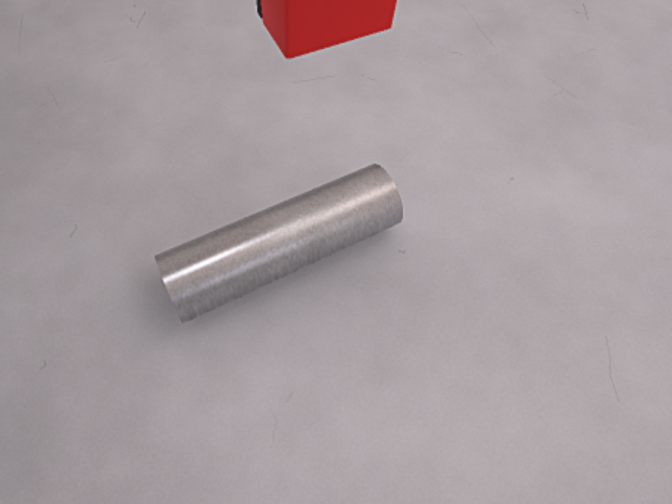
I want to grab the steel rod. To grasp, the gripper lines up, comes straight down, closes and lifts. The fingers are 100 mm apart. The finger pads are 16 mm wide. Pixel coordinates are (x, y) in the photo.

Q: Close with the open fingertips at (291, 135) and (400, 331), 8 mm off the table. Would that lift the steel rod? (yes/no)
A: yes
